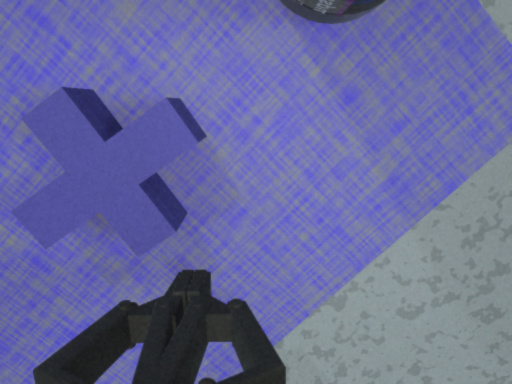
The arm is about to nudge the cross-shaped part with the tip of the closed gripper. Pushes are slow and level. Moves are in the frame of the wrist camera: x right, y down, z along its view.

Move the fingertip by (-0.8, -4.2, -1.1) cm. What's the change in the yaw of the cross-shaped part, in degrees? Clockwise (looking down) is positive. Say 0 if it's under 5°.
-18

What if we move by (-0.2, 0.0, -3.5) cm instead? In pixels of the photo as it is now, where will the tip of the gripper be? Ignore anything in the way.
(173, 308)
